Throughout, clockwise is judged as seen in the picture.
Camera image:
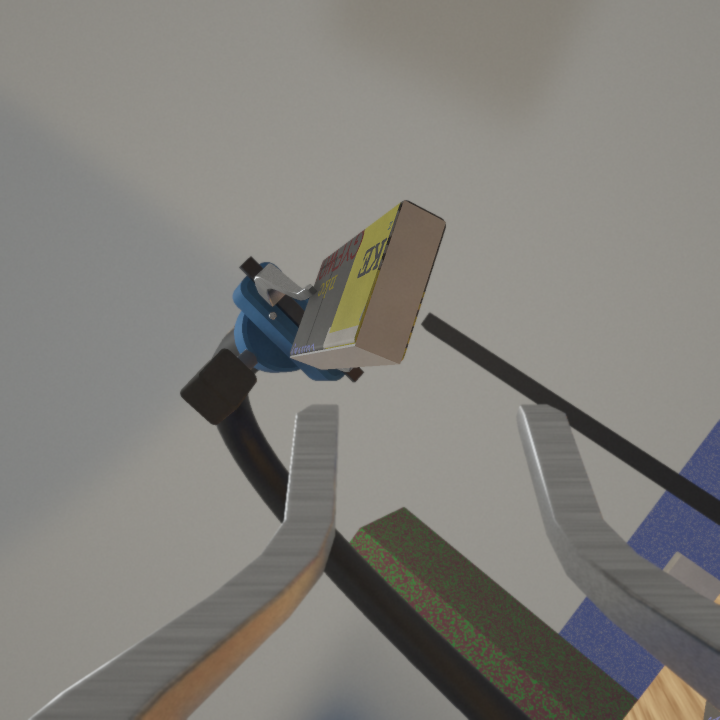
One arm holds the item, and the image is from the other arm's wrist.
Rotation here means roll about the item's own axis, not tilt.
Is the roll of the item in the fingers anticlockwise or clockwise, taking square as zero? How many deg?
23.9° anticlockwise
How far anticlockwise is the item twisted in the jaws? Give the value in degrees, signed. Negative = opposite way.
+23.9
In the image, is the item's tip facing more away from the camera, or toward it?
toward
